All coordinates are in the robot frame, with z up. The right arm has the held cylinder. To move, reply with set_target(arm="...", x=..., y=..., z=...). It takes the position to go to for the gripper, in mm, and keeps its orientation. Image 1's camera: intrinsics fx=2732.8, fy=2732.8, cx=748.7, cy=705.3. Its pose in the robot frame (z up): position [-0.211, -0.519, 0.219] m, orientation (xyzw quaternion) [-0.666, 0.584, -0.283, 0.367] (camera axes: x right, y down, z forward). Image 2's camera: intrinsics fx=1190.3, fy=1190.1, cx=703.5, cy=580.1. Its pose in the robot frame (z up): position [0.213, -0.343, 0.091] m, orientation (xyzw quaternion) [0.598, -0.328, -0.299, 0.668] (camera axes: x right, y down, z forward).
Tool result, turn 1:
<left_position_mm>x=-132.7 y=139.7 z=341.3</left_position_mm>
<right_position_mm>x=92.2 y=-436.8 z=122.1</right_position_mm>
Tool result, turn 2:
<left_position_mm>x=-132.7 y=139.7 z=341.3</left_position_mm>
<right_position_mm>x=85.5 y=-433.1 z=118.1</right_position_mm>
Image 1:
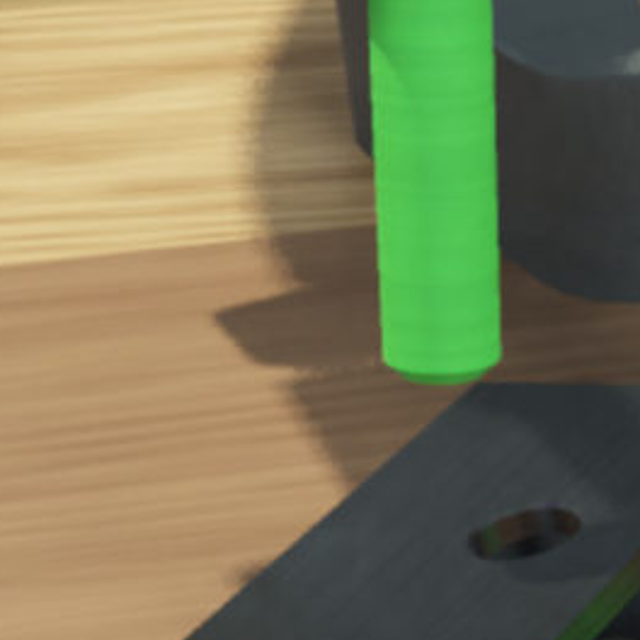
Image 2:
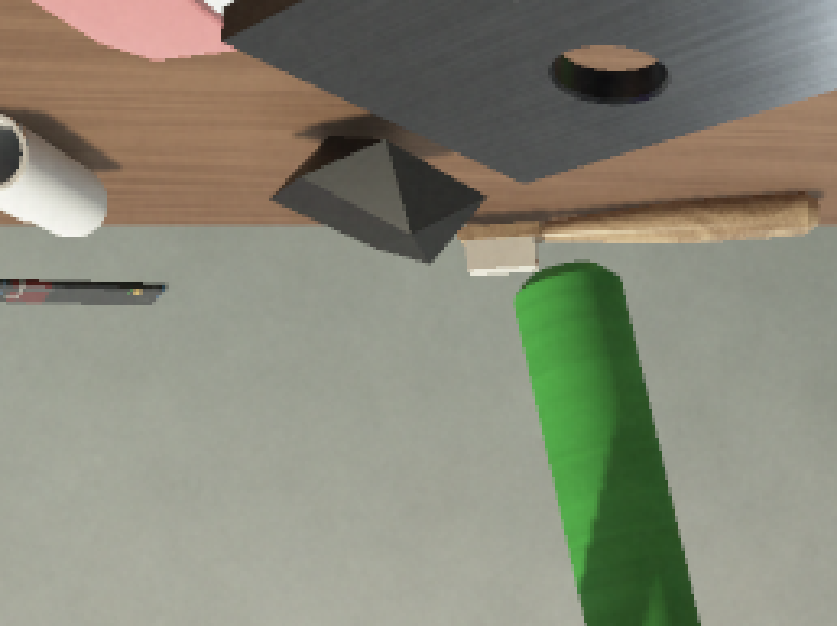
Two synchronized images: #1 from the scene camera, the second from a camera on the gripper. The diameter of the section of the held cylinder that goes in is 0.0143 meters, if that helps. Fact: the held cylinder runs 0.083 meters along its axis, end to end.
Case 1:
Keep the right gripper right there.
set_target(arm="right", x=85.5, y=-433.1, z=118.1)
